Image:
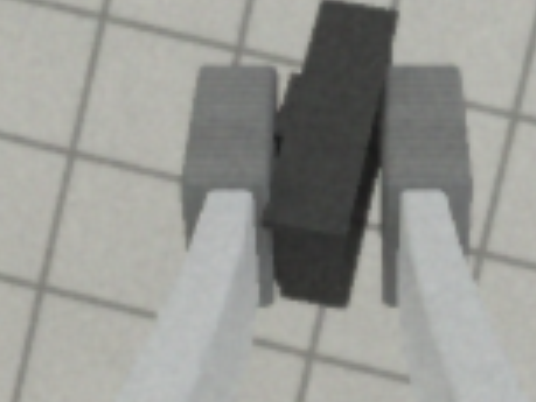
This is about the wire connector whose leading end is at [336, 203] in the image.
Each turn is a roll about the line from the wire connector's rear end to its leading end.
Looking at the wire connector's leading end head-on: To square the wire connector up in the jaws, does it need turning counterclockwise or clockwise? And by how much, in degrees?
clockwise, 11.8 degrees
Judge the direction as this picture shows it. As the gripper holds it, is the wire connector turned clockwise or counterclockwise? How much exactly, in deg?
clockwise, 11.8 degrees
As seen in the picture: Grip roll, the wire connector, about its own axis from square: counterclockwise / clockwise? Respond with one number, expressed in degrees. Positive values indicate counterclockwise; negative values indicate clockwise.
-11.8
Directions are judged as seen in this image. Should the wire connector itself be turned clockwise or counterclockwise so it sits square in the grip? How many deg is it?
counterclockwise, 11.8 degrees
